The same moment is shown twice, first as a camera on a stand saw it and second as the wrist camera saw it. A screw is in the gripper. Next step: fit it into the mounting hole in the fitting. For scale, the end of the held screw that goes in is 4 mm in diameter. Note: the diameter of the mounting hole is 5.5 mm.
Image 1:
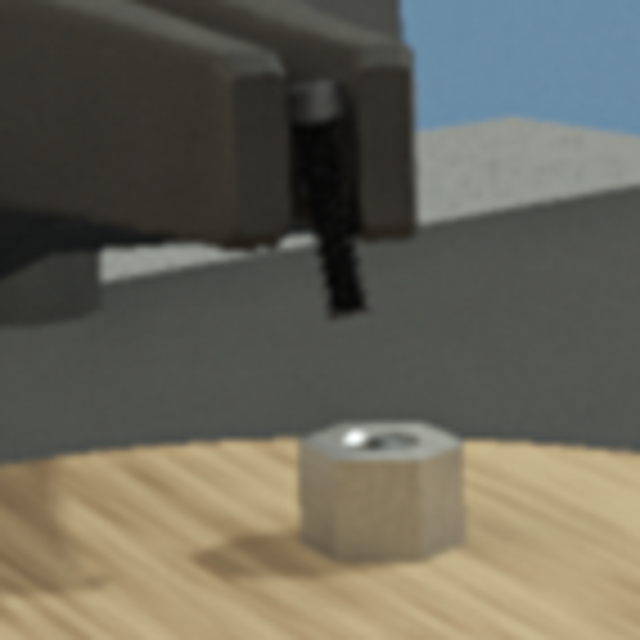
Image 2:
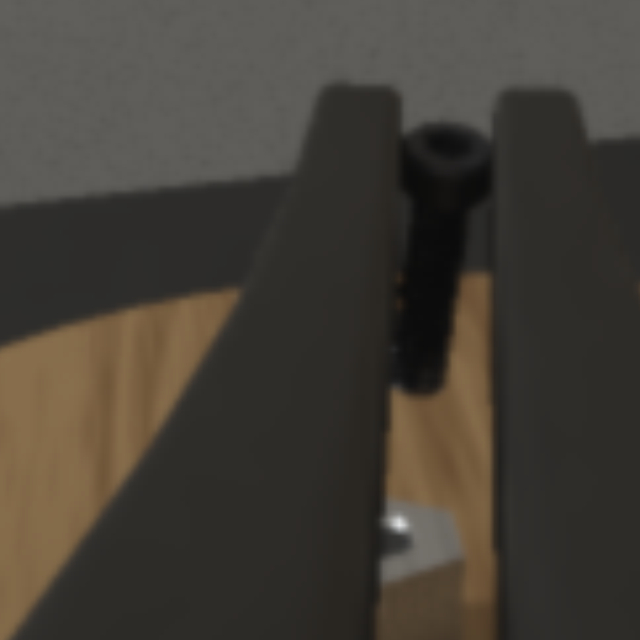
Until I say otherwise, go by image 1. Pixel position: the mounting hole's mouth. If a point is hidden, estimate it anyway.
[381, 441]

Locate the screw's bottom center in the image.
[349, 316]

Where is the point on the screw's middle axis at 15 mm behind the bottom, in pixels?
[313, 129]

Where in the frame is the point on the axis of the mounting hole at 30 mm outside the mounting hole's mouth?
[378, 68]

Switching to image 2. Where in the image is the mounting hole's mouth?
[372, 536]

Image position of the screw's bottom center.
[417, 380]

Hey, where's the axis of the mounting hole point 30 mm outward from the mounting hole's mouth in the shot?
[379, 98]

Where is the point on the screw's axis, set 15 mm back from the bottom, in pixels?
[443, 190]

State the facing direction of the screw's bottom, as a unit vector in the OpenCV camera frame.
[-0.11, 0.90, 0.41]

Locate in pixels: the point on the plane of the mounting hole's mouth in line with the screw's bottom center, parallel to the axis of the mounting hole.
[414, 532]

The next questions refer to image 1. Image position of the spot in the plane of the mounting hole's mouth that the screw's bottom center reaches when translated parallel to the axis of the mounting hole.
[350, 447]

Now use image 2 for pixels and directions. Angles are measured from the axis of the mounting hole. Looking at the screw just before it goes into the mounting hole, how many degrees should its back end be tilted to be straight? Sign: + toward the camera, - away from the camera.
-16°

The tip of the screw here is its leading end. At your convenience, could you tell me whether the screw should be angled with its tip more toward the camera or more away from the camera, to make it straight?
Toward

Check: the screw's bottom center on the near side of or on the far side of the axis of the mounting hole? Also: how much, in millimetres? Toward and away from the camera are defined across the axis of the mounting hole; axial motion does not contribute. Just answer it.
far side, 0.8 mm

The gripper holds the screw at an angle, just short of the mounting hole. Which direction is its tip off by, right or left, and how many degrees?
Left, 5 degrees

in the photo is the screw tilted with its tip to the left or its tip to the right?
left

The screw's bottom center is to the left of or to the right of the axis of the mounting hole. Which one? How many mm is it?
right, 2.8 mm

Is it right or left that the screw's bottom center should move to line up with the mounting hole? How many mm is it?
left, 2.8 mm

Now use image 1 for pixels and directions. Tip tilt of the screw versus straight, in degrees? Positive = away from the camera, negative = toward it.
-13°

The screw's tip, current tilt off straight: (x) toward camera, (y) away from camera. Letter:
x
